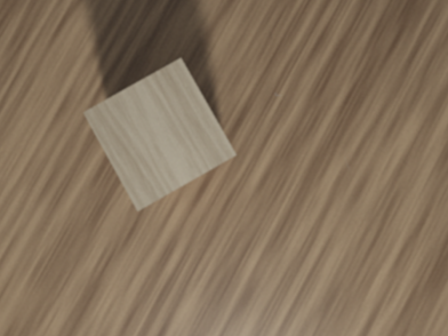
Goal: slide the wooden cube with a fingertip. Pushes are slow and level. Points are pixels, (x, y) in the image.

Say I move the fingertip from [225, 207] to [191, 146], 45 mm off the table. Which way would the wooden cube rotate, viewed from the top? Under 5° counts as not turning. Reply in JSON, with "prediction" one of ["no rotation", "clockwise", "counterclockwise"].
{"prediction": "counterclockwise"}
